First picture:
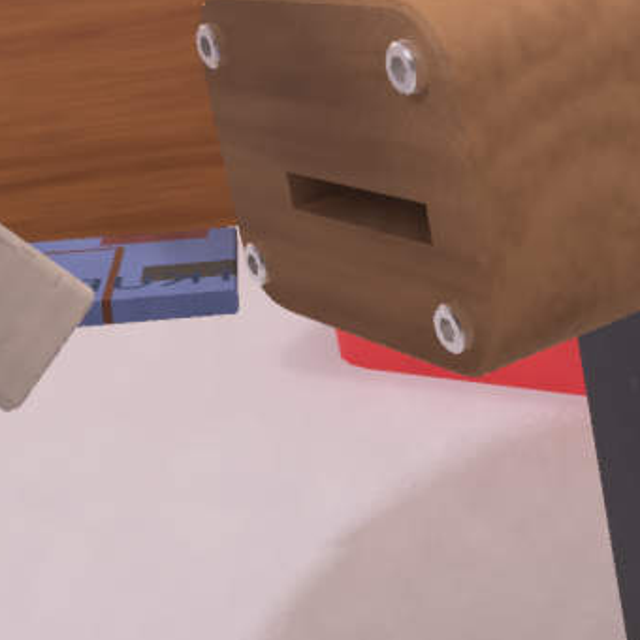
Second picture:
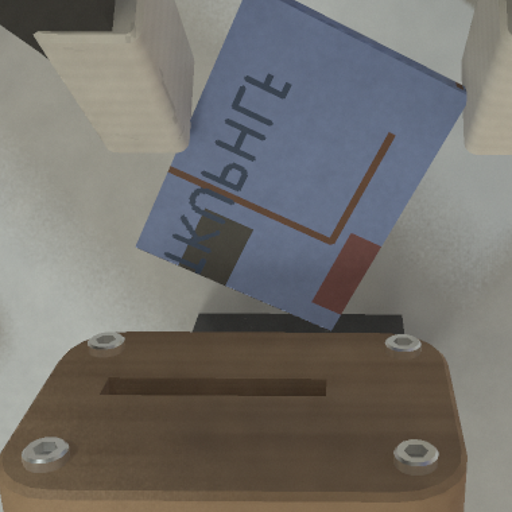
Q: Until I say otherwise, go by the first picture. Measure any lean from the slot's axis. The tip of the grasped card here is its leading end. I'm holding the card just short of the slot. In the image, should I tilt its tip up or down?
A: Up

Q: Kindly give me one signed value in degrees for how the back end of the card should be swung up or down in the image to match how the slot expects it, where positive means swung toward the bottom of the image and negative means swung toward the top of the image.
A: +14°

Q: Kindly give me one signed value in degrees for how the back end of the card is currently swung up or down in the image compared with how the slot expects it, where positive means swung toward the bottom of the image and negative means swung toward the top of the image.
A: -14°

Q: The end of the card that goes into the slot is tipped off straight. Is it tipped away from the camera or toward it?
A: toward

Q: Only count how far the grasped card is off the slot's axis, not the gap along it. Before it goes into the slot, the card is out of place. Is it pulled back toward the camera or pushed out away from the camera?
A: Pushed out

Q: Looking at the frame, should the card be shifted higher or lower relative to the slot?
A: Higher
